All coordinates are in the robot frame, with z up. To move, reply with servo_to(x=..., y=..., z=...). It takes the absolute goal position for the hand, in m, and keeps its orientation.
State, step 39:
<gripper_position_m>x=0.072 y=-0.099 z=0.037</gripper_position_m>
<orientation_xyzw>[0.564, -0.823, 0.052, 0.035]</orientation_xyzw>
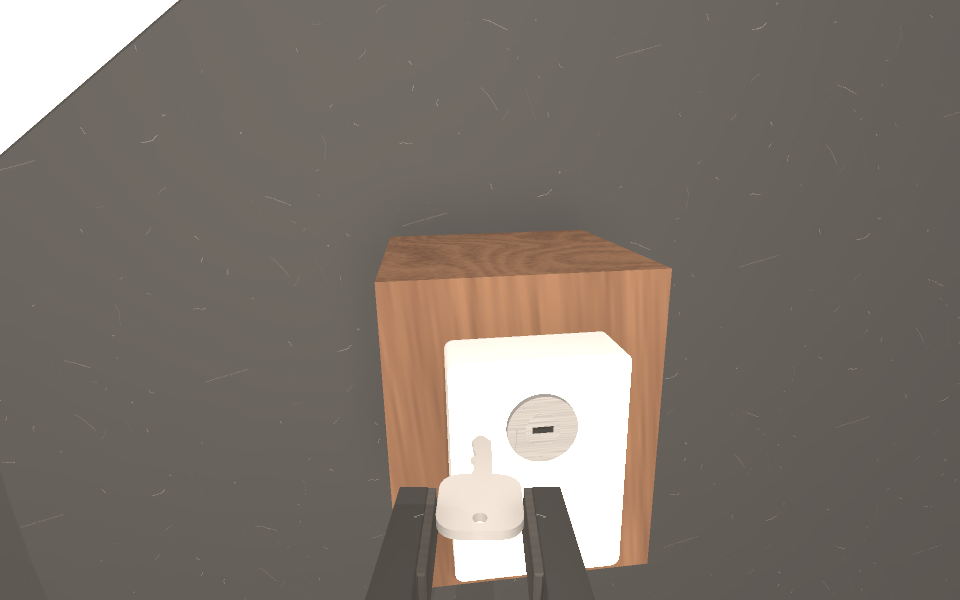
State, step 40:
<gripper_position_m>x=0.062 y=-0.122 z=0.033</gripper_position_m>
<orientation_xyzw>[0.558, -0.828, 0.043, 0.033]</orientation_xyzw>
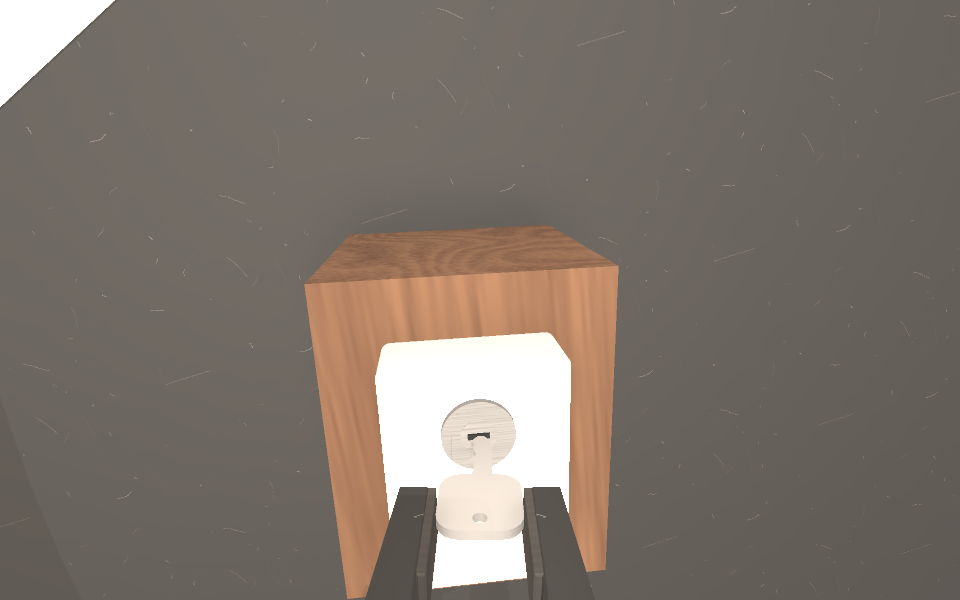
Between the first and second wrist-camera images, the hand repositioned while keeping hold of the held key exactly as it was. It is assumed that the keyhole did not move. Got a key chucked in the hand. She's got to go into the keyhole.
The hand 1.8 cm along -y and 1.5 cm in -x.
servo_to(x=0.047, y=-0.140, z=0.033)
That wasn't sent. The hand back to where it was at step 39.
servo_to(x=0.072, y=-0.099, z=0.037)
